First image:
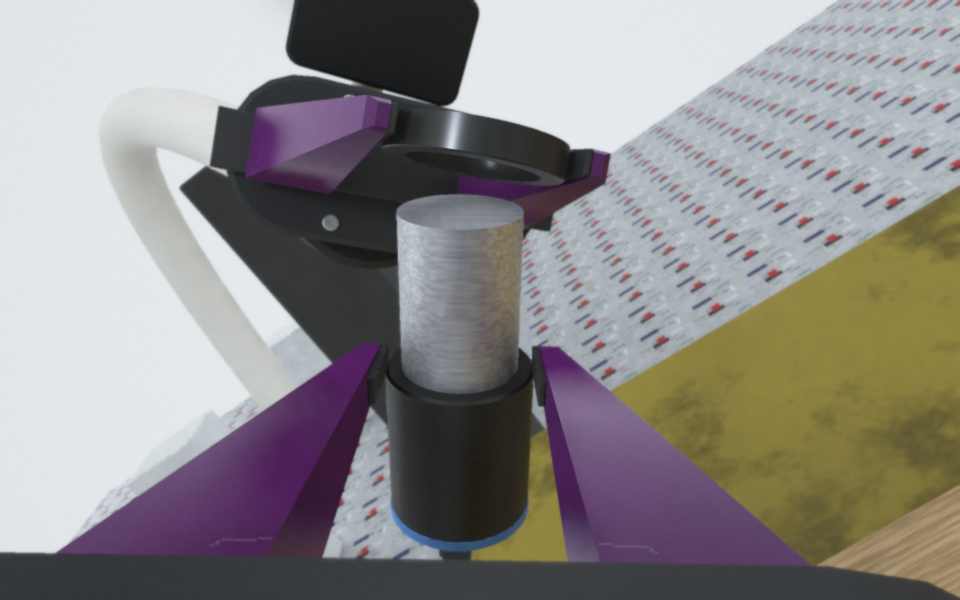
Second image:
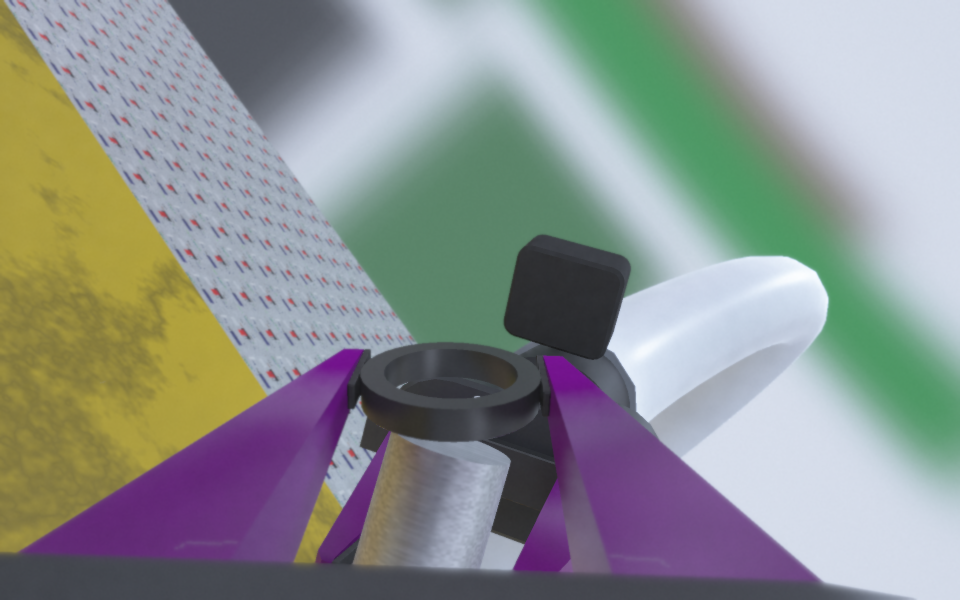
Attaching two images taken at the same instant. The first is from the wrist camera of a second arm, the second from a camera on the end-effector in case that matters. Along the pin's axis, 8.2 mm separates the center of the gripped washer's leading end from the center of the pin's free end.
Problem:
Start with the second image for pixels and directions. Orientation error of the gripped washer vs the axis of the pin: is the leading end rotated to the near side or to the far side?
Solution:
Far side
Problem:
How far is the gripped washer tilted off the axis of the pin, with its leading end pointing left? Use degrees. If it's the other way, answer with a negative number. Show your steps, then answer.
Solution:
Leading end at x=450, y=401
10 mm back along its center line: x=451, y=354
If it were straight, that would be at x=464, y=353
The difference has a component of 11.6 px left
At about 5.02 px/mm, that's 11.6 / 5.02 = 2.3 mm
Its rear end leans asin(2.3 / 10) = 13° that way, so its leading end points right
Answer: -13
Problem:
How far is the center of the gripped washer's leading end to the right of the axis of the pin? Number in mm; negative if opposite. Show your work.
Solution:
Leading end at x=450, y=401, pin at x=451, y=443
Gap along the axis ≈ 8.2 mm
Pushed straight on, it lands at x=438, y=440
Its miss has a component of 13.1 px left
Scale that way ≈ 4.96 px/mm
Offset = 13.1 / 4.96 = 2.6 mm
Answer: -2.6
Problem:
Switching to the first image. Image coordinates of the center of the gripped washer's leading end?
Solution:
x=472, y=167
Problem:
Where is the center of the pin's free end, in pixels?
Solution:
x=460, y=210
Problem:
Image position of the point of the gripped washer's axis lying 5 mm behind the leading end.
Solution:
x=477, y=141
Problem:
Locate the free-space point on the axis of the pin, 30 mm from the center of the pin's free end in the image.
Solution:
x=460, y=47
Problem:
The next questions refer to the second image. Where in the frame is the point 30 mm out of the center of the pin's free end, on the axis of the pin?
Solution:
x=493, y=301
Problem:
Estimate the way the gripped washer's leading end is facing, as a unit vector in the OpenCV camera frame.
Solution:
[-0.04, 0.96, 0.27]
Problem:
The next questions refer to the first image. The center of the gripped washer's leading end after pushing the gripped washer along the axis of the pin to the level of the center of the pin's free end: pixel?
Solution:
x=472, y=208
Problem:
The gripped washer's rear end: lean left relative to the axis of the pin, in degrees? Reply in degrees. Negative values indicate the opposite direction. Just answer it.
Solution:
-10
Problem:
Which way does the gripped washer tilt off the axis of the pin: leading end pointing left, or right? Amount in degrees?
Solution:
Left, 10°
